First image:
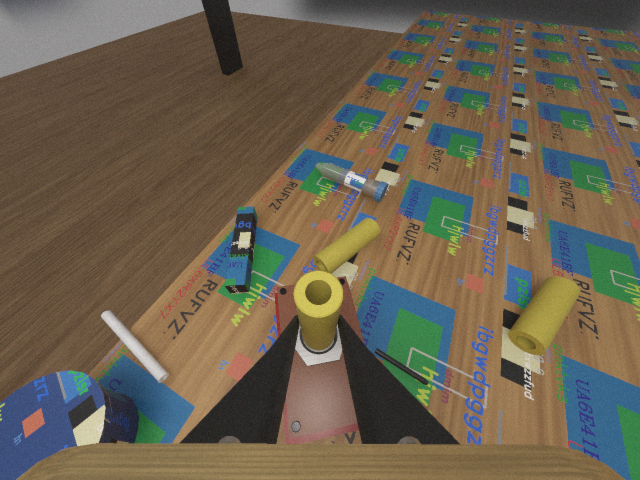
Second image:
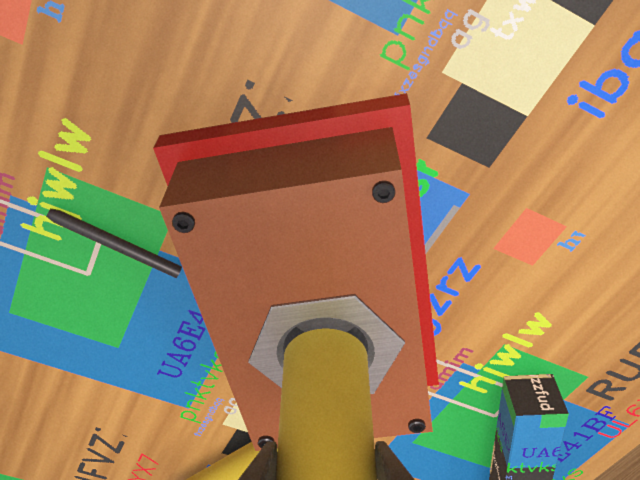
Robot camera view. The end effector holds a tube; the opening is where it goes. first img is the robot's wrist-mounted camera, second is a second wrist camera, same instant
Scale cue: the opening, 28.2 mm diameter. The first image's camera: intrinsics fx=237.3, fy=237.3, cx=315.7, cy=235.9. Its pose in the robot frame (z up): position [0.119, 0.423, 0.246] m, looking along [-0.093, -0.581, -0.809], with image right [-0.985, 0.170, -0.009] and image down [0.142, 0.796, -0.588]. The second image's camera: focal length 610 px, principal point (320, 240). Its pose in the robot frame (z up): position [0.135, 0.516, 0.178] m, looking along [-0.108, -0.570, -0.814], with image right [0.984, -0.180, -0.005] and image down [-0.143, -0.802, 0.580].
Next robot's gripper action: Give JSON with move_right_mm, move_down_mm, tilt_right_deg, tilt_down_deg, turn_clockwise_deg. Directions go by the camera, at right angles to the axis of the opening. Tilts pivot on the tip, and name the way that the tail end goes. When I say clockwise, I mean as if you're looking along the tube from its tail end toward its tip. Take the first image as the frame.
{"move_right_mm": 0.0, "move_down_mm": 0.0, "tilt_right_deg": 0, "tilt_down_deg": 0, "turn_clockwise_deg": 0}
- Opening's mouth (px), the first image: (318, 333)
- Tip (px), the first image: (318, 332)
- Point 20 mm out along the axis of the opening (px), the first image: (318, 326)
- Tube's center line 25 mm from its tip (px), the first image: (318, 323)
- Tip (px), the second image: (325, 359)
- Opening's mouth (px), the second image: (325, 353)
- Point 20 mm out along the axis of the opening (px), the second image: (325, 402)
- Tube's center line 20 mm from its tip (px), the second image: (325, 408)
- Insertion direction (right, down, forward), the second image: [0.00, -0.58, 0.81]
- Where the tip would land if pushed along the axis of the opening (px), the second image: (325, 353)
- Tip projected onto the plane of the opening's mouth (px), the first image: (318, 333)
